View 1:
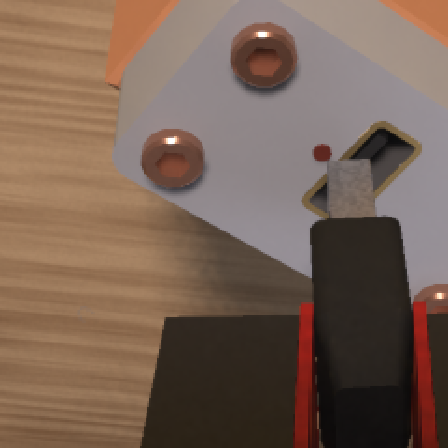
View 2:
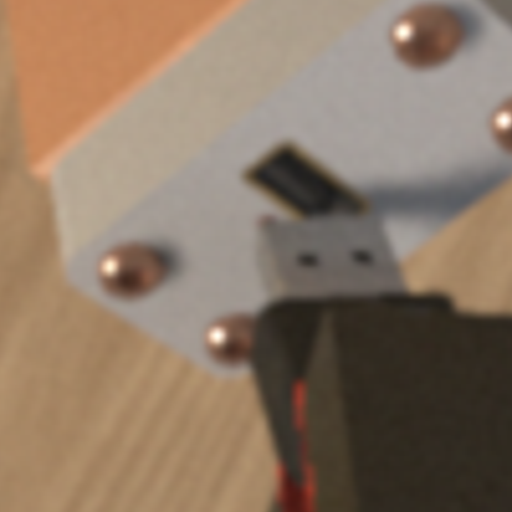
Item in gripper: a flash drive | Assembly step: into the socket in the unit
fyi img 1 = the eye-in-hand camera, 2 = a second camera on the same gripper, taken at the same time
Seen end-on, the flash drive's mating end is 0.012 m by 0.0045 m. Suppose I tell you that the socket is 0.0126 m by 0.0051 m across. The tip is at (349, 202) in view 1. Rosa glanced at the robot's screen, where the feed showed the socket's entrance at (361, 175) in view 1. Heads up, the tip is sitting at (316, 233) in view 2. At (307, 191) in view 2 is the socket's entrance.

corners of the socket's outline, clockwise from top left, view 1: (380, 125), (417, 148), (342, 222), (306, 201)
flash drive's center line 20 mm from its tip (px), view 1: (361, 345)
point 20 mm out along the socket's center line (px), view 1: (377, 305)
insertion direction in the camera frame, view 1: [-0.06, -0.60, 0.80]
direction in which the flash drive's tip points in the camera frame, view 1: [-0.05, -0.63, 0.78]
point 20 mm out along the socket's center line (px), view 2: (356, 340)
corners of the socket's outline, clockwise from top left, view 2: (246, 175), (286, 143), (367, 206), (328, 236)
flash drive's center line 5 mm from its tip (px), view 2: (329, 270)
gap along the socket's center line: 4.4 mm
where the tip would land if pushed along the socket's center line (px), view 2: (306, 203)
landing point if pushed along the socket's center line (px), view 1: (346, 176)
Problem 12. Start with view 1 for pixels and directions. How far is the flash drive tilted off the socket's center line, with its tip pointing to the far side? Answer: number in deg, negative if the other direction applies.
-2
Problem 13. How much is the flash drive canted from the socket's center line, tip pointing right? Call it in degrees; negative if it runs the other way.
1
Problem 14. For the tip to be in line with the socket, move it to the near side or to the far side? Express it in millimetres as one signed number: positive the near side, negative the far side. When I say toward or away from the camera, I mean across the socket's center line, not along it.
0.0
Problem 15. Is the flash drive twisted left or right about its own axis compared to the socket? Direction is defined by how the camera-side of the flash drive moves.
left
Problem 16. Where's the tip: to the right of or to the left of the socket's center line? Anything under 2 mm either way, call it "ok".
ok
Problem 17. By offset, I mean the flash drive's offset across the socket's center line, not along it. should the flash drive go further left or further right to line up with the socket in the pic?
further right
